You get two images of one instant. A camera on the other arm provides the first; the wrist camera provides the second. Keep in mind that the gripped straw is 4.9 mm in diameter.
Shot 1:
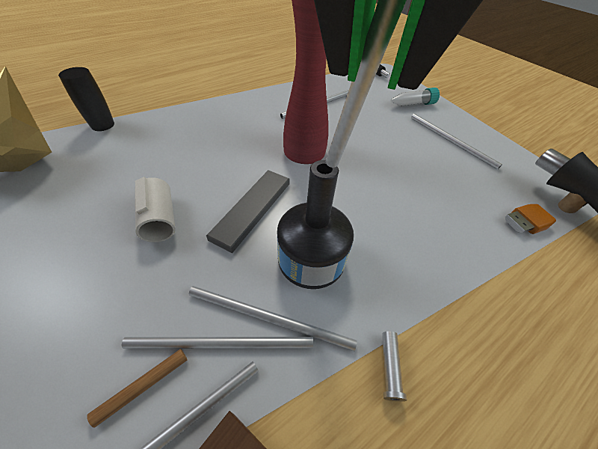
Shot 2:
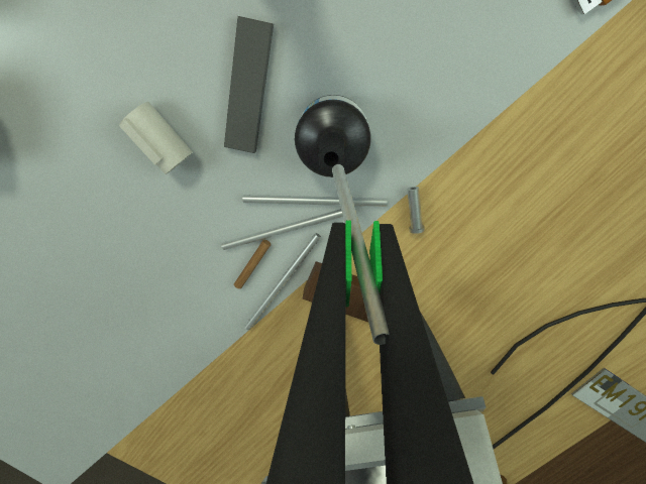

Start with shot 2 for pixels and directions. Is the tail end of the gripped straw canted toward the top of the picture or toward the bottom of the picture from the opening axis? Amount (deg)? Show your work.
Tip at (337, 169)
50 mm back along its center line: (359, 251)
If it were straight, that would be at (337, 212)
The difference has a component of 41.6 px toward the bottom of the picture
At about 2.94 px/mm, that's 41.6 / 2.94 = 14.1 mm
Its tail end leans asin(14.1 / 50) = 16° that way, so its tip points toward the top of the picture
So: 16 deg down
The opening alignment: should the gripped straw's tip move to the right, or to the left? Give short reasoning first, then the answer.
Tip at (337, 169), opening at (331, 158)
Gap along the axis ≈ 6.5 mm
Pushed straight in, it lands at (337, 165)
Its miss has a component of 6.8 px to the right
Scale that way ≈ 2.38 px/mm
Offset = 6.8 / 2.38 = 2.9 mm
So: left
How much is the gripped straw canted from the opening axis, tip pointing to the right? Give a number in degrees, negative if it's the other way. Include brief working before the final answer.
Tip at (337, 169)
50 mm back along its center line: (359, 251)
If it were straight, that would be at (337, 212)
The difference has a component of 23.1 px to the right
At about 3.2 px/mm, that's 23.1 / 3.2 = 7.2 mm
Its tail end leans asin(7.2 / 50) = 8° that way, so its tip points to the left
So: -8
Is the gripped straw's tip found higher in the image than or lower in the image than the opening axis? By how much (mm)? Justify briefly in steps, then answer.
Tip at (337, 169), opening at (331, 158)
Gap along the axis ≈ 6.5 mm
Pushed straight in, it lands at (337, 165)
Its miss has a component of 6.7 px toward the bottom of the picture
Scale that way ≈ 2.34 px/mm
Offset = 6.7 / 2.34 = 2.9 mm
So: 2.9 mm lower
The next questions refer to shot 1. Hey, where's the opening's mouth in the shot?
(324, 168)
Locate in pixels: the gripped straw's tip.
(332, 161)
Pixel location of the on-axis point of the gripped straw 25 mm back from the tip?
(350, 112)
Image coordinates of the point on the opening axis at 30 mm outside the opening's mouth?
(335, 93)
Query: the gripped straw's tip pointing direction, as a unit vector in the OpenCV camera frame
[-0.10, 0.35, 0.93]
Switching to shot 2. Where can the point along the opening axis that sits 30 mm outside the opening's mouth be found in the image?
(329, 178)
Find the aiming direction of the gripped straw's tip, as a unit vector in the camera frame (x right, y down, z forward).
[-0.11, -0.65, 0.75]
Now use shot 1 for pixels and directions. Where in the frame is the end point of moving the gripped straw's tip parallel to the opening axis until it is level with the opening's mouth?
(330, 175)
